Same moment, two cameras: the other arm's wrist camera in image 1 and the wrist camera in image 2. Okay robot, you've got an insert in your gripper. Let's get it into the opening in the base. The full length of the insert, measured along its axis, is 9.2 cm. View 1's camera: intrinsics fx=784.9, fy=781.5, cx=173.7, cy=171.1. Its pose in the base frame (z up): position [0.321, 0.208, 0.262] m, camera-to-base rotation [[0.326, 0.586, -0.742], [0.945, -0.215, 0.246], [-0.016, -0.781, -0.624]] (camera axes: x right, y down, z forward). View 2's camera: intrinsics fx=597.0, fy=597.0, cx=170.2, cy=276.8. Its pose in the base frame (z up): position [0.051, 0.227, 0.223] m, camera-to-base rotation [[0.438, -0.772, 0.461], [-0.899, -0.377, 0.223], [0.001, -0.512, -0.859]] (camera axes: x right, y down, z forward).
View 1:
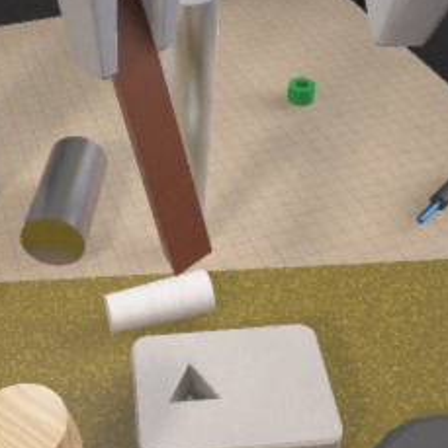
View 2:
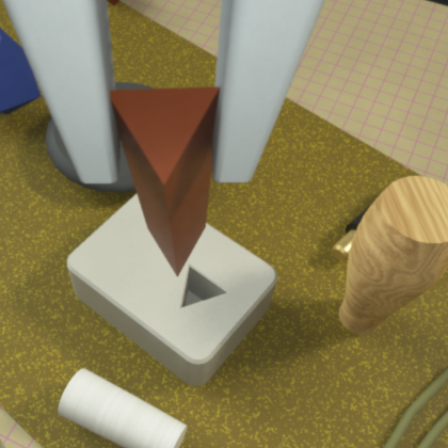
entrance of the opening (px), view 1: (192, 387)
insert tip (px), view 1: (184, 261)
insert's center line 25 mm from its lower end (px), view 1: (165, 195)
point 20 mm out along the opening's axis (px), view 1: (192, 351)
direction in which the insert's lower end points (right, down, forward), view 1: [0.25, 0.90, 0.35]
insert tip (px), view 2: (176, 244)
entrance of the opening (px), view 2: (199, 287)
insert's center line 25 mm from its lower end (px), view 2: (174, 224)
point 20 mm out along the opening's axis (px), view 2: (201, 259)
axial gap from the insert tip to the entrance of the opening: 48.8 mm
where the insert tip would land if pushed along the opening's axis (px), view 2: (175, 317)
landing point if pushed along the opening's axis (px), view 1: (185, 352)

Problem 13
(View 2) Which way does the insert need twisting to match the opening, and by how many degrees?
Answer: Clockwise, 40°

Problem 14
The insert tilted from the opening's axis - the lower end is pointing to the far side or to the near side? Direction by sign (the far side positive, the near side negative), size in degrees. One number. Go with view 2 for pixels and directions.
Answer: 22

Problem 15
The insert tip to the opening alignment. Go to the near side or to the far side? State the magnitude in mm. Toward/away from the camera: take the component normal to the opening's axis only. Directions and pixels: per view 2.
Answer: 13.2 mm to the far side

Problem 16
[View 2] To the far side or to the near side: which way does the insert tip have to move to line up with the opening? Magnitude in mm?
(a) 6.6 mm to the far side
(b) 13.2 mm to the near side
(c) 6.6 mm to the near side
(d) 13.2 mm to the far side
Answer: d
